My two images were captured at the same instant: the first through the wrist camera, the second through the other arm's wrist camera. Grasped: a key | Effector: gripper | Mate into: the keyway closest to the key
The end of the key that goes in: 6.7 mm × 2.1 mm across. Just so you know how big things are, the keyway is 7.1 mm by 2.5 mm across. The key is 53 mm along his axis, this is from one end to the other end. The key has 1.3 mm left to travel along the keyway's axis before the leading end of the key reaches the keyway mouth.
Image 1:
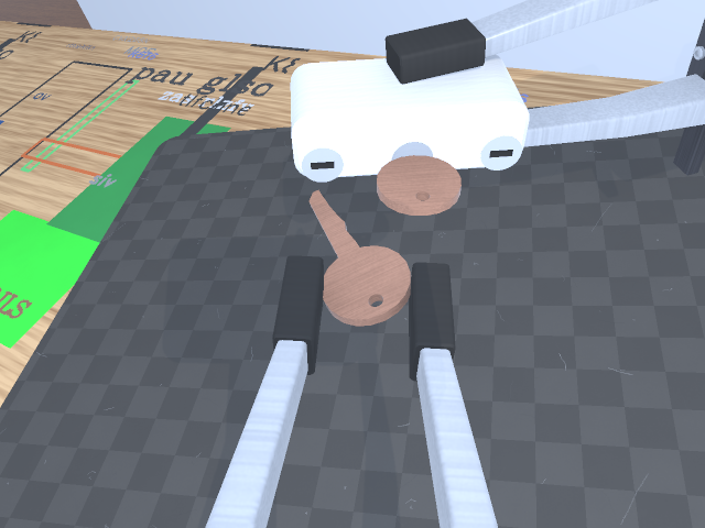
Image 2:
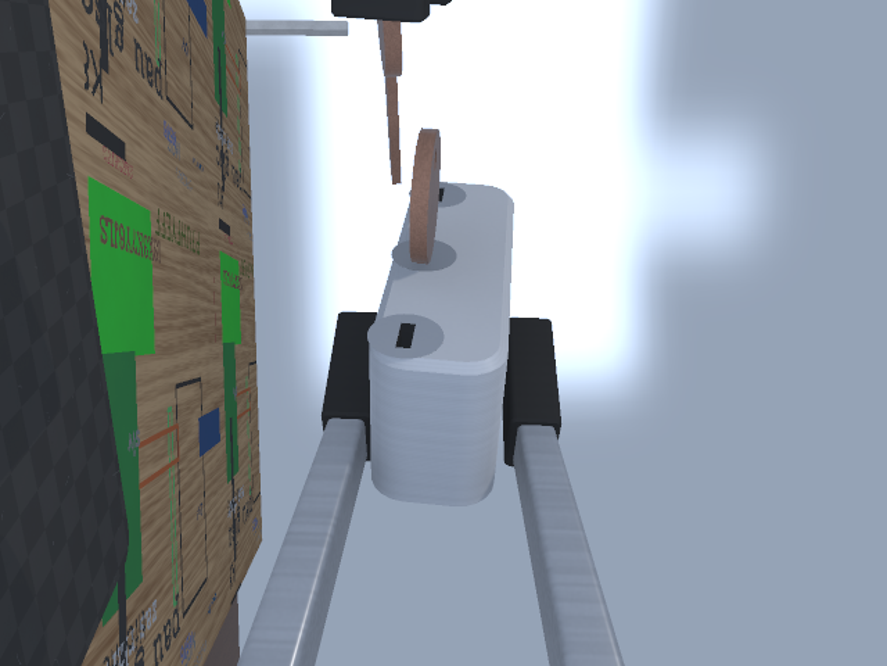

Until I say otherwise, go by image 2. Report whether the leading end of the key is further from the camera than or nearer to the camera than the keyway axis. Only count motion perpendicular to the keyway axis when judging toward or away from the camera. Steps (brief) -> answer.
Image 2: tip at (396, 181), keyway at (437, 194)
Image 1: tip at (316, 193), keyway at (322, 165)
Let g be the gap along the axis, d the offset away from image 2's camera, and s the offset to the right in image 2
s ≈ -9.2 mm
In image 2 it looks 2.6 mm out along the axis: 0.91 g + 0.42 d + 0.01 s = 2.6
In image 1 it looks -2.5 mm across the axis (right is positive): -0.99 d - 0.1 s = -2.5
Solving: g = 1.4 mm, d = 3.5 mm
Answer: Further
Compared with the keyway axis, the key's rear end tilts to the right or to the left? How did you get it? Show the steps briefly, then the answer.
Tip at (396, 181)
30 mm back along its center line: (389, 61)
If it were straight, that would be at (397, 43)
The difference has a component of 6.2 px to the left
At about 5.07 px/mm, that's 6.2 / 5.07 = 1.2 mm
Its rear end leans asin(1.2 / 30) = 2° that way, so its tip points to the right
Answer: Left
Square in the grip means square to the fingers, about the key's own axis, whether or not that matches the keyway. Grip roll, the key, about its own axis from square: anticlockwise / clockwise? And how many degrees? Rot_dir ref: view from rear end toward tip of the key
Anticlockwise, 16°
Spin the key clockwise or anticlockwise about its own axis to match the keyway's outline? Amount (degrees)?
Clockwise, 13°
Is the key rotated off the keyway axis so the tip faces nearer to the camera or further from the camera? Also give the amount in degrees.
Further, 16°
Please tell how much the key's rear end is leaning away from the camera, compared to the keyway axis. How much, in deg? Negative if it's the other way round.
-16
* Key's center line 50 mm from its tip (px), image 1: (379, 307)
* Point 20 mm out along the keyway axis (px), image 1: (325, 208)
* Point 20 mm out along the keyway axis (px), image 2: (441, 105)
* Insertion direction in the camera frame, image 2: [-0.04, 0.82, 0.57]
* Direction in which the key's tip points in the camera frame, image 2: [0.00, 0.62, 0.78]
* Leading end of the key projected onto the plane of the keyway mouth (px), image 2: (396, 186)
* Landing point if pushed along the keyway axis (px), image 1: (316, 190)
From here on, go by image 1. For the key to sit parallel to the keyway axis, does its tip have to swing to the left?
No
